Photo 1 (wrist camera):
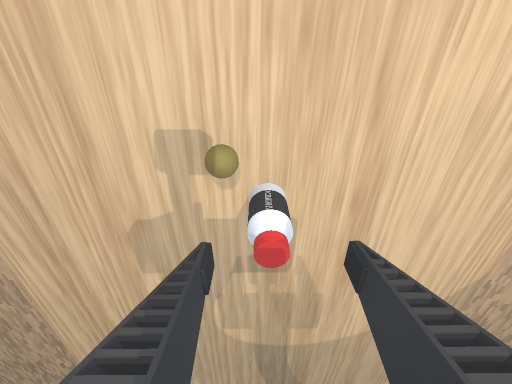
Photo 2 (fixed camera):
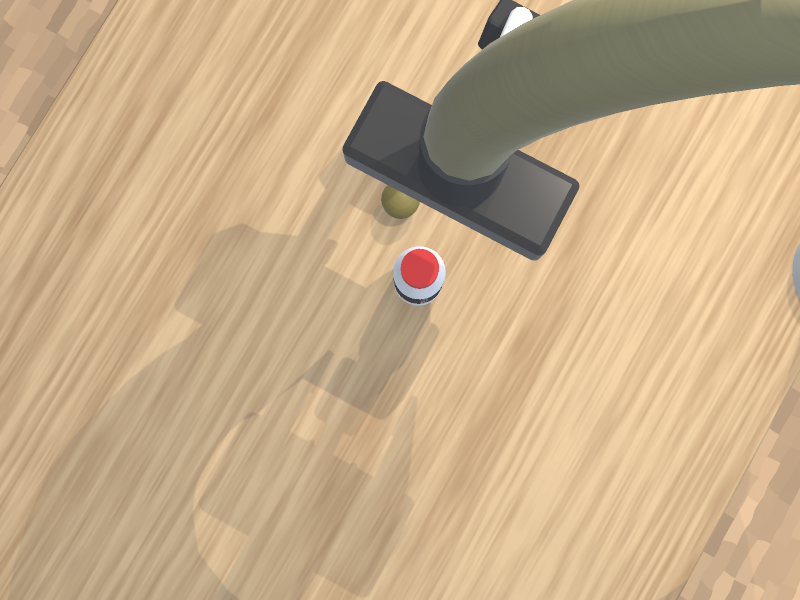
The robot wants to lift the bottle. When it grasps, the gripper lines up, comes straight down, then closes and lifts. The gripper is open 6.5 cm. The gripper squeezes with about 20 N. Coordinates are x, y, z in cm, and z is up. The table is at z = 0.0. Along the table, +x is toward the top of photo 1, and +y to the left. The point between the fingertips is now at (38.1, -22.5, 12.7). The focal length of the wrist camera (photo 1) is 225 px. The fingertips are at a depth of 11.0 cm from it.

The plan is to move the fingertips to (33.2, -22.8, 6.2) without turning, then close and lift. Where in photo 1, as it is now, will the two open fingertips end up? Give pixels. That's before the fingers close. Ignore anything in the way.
(235, 240) and (312, 239)

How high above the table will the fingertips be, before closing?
6.2 cm

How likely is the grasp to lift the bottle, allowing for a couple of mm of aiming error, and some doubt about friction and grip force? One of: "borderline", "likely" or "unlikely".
likely
